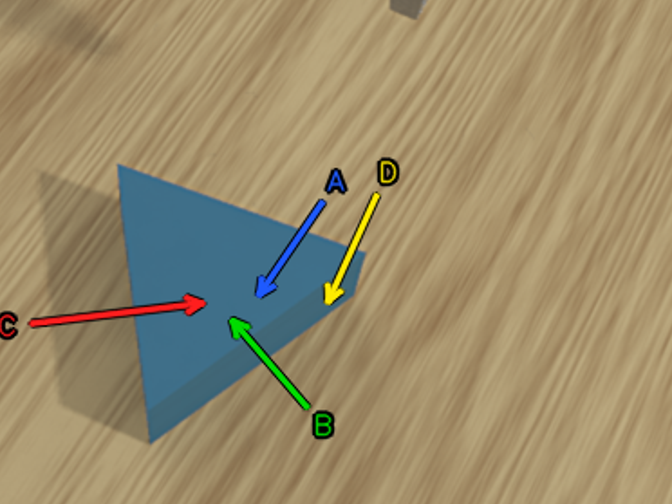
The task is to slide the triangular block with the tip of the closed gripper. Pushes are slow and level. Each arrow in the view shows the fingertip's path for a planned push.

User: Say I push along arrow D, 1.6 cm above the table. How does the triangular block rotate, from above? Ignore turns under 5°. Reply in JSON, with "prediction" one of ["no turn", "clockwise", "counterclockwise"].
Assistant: {"prediction": "clockwise"}
